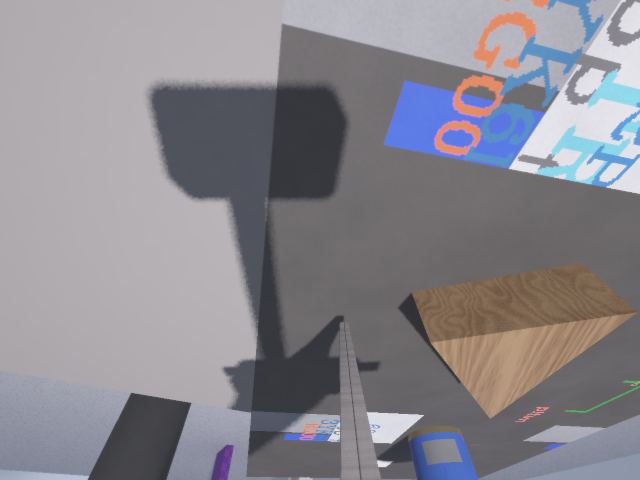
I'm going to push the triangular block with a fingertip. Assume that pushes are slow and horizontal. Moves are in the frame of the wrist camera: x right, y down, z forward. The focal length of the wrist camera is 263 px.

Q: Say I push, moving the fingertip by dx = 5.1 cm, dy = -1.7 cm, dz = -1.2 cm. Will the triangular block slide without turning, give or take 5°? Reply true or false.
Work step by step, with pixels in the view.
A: The push goes from (343, 323) to (455, 295).
In the view, it goes mostly right.
The center of mass is at (496, 342). Projected to the push's height, it's at (488, 329).
The push's line passes above the center of mass.
Pushing right, above the center of mass, turns it clockwise.
Answer: false

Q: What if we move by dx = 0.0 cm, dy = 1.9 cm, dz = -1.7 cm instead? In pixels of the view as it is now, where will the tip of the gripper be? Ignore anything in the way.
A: (347, 378)
